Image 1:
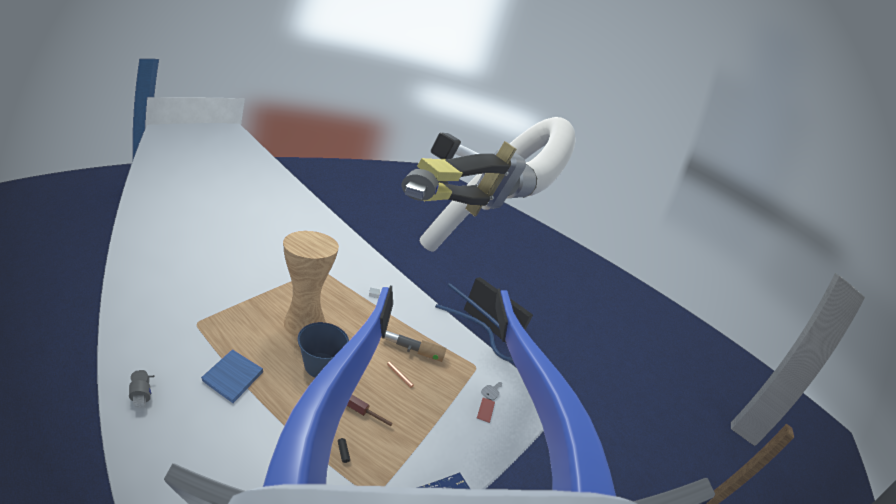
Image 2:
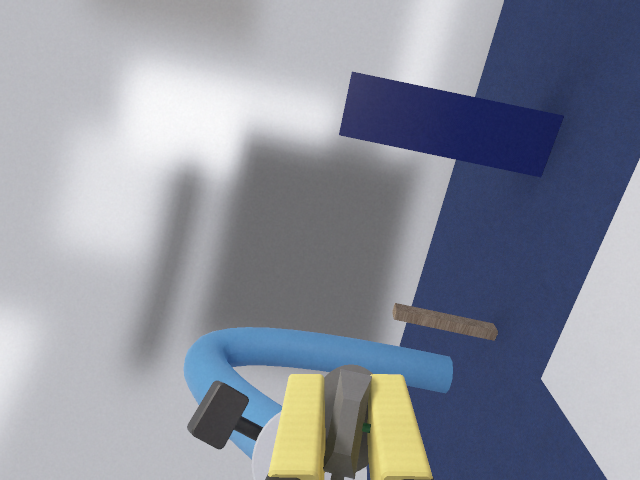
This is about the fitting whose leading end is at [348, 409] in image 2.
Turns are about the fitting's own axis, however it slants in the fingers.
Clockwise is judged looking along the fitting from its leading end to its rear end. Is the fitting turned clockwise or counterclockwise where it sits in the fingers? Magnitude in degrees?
Counterclockwise, 12°
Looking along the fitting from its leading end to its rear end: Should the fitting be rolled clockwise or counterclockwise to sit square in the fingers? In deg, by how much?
Clockwise, 12°
